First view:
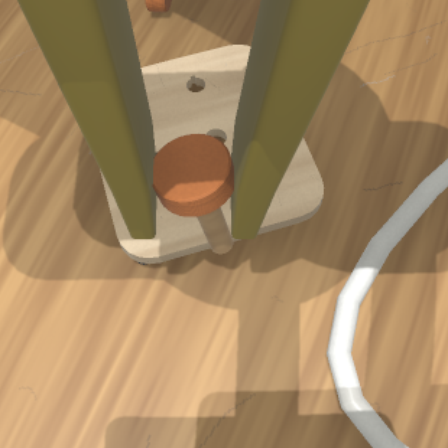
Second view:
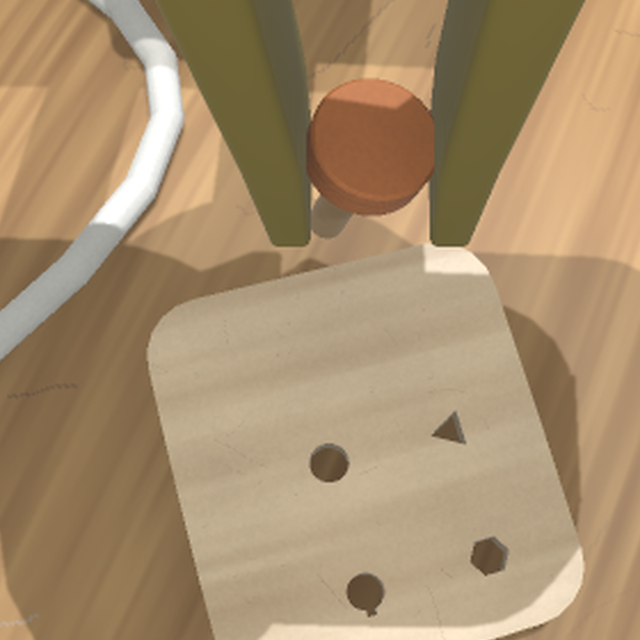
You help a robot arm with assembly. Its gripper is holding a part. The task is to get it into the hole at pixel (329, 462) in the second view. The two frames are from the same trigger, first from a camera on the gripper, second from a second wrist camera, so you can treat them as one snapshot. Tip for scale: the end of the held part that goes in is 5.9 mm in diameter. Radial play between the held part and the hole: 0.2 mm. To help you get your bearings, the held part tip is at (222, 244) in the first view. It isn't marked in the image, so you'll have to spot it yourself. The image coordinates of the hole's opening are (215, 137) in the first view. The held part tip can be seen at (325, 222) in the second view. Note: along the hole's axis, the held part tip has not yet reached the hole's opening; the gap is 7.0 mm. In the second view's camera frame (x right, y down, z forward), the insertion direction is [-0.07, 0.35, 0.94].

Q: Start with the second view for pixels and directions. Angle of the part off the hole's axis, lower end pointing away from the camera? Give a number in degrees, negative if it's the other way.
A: 3.5

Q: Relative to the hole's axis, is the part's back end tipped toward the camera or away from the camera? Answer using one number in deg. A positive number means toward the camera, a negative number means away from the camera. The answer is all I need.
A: 3.5

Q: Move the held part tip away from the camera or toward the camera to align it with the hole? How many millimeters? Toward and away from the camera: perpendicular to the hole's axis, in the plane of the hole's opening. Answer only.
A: 37.3 mm toward

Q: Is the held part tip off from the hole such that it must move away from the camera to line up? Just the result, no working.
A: No

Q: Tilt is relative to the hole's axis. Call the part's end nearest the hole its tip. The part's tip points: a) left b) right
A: a

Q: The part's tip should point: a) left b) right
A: b

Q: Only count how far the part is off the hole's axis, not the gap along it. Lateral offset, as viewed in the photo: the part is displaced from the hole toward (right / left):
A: Left

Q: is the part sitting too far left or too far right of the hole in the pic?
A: too far left
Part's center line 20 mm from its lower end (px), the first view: (204, 201)
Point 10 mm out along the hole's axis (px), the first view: (214, 116)
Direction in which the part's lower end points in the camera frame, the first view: [0.24, 0.46, 0.86]
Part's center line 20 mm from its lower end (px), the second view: (353, 176)
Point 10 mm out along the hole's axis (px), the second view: (331, 450)
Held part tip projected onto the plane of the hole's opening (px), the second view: (324, 239)
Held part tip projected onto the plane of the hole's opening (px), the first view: (222, 256)

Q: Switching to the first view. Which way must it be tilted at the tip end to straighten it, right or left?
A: left

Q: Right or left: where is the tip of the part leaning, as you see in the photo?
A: right
